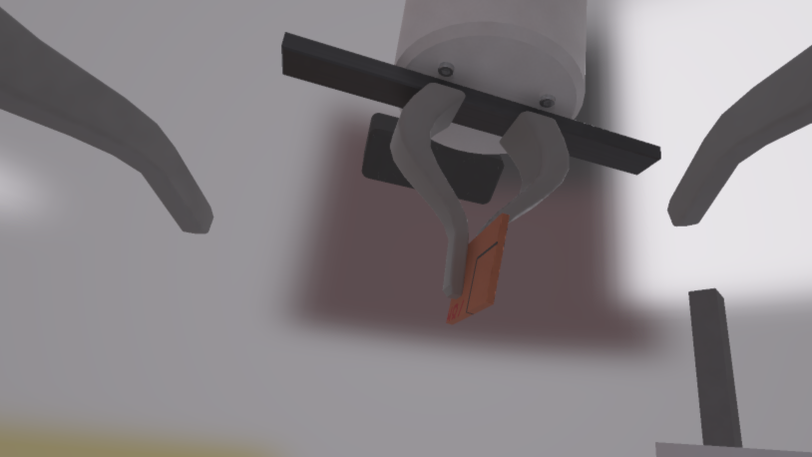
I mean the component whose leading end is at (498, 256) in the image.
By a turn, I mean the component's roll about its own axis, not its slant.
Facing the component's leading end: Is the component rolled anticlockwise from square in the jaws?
no
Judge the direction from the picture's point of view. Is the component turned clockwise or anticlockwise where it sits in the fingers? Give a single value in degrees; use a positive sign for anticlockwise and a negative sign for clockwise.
-6
